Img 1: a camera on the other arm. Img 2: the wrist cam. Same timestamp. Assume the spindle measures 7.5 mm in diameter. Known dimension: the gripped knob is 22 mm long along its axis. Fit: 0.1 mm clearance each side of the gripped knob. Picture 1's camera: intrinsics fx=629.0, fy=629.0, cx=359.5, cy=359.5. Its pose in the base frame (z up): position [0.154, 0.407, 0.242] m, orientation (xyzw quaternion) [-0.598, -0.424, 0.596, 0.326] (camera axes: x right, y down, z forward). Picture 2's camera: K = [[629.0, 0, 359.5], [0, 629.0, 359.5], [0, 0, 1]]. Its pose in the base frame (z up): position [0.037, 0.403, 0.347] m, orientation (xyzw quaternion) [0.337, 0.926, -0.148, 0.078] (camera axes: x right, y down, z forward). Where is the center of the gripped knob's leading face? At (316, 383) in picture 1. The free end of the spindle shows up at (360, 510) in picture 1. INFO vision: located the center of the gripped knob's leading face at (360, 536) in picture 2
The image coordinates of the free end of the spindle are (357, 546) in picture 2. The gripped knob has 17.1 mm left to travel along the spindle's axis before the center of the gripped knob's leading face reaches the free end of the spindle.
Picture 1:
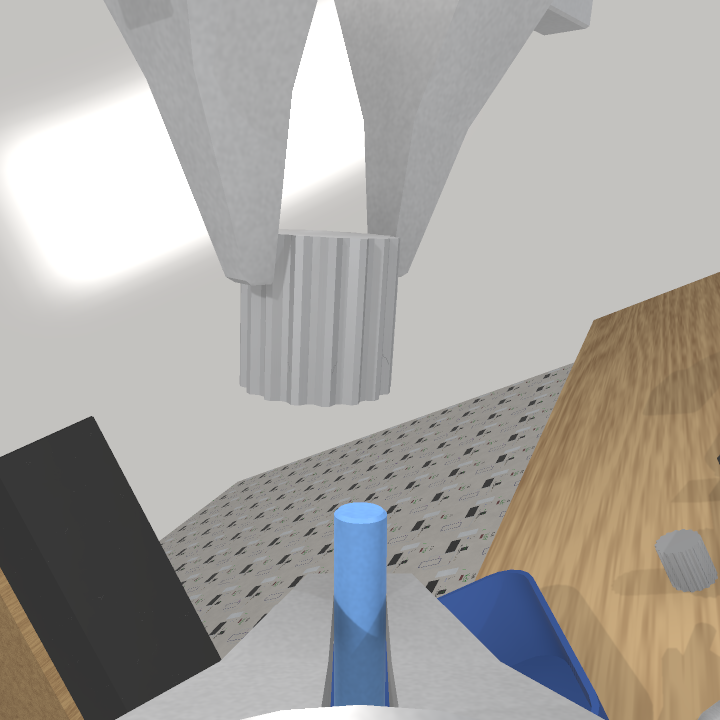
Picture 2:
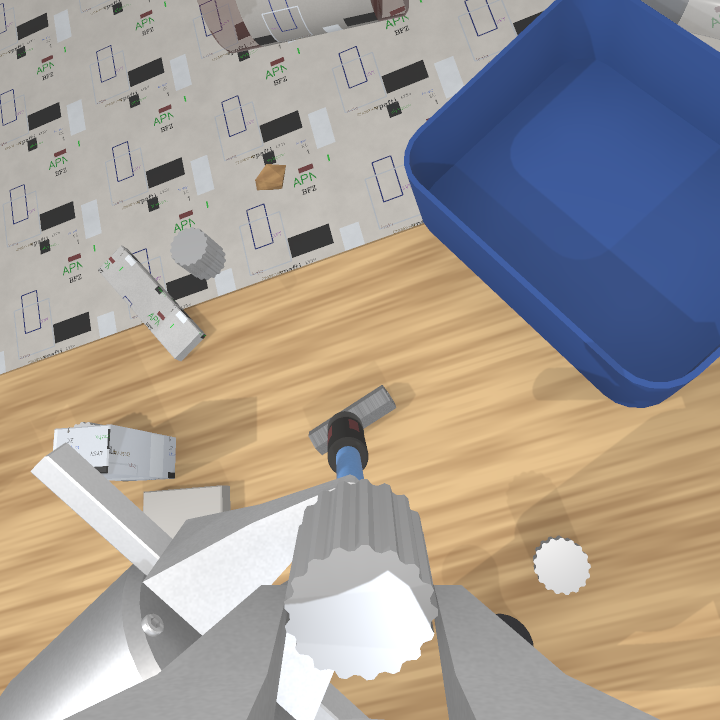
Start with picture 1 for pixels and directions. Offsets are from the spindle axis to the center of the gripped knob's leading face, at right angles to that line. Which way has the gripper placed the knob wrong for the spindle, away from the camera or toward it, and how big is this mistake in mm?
Away from the camera, 6.7 mm.

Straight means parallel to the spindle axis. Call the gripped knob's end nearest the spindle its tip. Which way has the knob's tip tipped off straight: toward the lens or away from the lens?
Away from the lens, by 7°.

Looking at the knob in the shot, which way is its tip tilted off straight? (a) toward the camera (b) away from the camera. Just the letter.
b
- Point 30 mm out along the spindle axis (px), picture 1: (362, 297)
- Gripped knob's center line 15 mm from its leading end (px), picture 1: (320, 282)
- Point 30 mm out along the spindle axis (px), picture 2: (365, 625)
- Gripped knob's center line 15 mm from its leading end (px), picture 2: (360, 586)
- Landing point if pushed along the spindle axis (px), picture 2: (356, 503)
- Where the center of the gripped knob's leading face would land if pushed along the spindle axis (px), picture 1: (316, 494)

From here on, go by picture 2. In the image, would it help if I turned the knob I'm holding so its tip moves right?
No

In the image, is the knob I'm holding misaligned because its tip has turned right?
Yes
